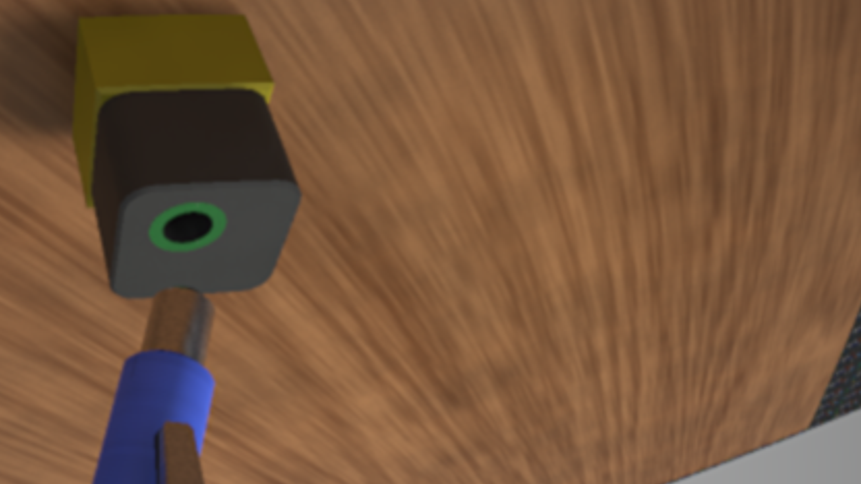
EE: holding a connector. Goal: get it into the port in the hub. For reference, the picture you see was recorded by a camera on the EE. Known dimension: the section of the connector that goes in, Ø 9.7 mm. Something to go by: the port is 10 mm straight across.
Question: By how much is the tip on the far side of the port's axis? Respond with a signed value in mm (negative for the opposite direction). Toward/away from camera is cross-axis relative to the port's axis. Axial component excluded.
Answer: -24
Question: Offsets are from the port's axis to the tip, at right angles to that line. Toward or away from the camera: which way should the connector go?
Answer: Away from the camera
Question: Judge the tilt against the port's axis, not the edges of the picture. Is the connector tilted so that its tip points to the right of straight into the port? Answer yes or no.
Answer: yes
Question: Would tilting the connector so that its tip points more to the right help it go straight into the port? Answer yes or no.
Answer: no
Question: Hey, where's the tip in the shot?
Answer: [185, 299]
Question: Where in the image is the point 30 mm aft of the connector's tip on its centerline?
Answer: [144, 476]
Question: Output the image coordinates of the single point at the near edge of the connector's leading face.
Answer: [182, 286]
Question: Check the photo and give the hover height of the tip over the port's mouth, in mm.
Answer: 31 mm
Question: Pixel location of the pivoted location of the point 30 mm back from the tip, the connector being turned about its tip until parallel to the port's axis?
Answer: [226, 481]
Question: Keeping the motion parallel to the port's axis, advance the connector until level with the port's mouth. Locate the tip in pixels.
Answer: [147, 152]
